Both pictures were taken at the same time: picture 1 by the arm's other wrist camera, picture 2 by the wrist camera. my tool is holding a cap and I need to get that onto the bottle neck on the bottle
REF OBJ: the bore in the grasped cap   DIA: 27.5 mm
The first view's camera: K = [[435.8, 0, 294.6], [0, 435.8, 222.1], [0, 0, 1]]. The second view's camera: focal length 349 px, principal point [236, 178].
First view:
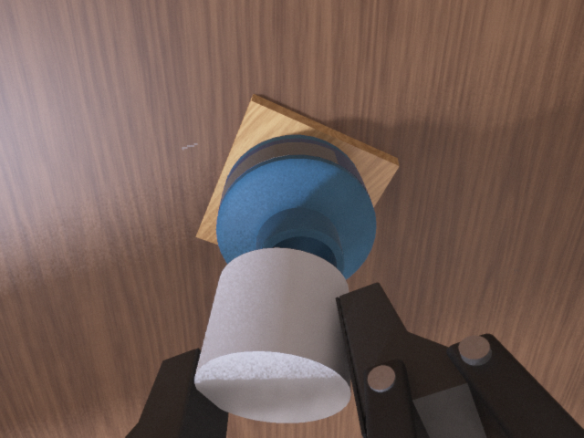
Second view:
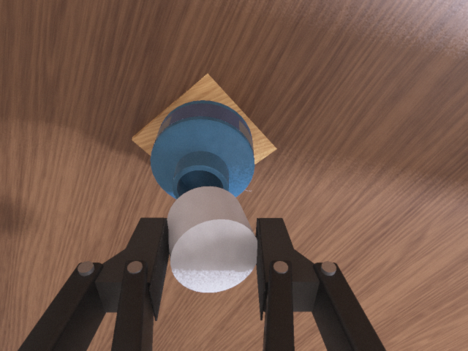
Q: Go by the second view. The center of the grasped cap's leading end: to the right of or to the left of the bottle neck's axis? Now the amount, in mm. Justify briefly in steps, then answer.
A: Leading end at [205, 220], bottle neck at [200, 189]
Gap along the axis ≈ 14.6 mm
Pushed straight on, it lands at [207, 198]
Its miss has a component of 7.9 px right
Scale that way ≈ 2.2 px/mm
Offset = 7.9 / 2.2 = 3.6 mm
Answer: Right, 3.6 mm

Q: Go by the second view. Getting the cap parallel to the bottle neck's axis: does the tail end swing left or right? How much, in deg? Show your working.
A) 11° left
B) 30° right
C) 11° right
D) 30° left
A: Leading end at [205, 220]
20 mm back along its center line: [213, 248]
If it were straight, that would be at [202, 255]
The difference has a component of 9.7 px right
At about 2.65 px/mm, that's 9.7 / 2.65 = 3.7 mm
Its tail end leans asin(3.7 / 20) = 11° that way, so its leading end points left
Answer: A

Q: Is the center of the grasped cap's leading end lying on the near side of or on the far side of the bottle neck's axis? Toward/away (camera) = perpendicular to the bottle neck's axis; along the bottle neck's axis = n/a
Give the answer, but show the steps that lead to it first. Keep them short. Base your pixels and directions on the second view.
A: The second view: leading end at [205, 220], bottle neck at [200, 189]
The first view: leading end at [283, 291], bottle neck at [300, 267]
Let g be the gap along the axis, d the offset away from the second view's camera, and s the offset to the right in the second view
s ≈ 3.6 mm
In the second view it looks 12.7 mm out along the axis: 0.61 g + 0.79 d - 0.01 s = 12.7
In the first view it looks 5.4 mm out along the axis: 0.59 g - 0.79 d + 0.18 s = 5.4
Solving: g = 14.6 mm, d = 4.9 mm
Answer: Far side

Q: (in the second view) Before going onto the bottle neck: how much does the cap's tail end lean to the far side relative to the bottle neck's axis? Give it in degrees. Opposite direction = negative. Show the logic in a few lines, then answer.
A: Leading end at [205, 220]
20 mm back along its center line: [213, 248]
If it were straight, that would be at [202, 255]
The difference has a component of 7.2 px to the near side
At about 1.82 px/mm, that's 7.2 / 1.82 = 4.0 mm
Its tail end leans asin(4.0 / 20) = 12° that way, so its leading end points to the far side
Answer: -12
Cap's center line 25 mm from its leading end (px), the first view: [272, 387]
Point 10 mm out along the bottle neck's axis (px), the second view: [198, 203]
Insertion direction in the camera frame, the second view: [-0.02, -0.58, 0.81]
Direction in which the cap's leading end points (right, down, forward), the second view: [-0.22, -0.42, 0.88]
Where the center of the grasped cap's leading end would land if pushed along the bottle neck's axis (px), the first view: [282, 257]

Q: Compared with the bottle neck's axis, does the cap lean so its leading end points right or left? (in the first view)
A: Right

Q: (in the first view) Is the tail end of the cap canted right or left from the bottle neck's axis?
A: Left
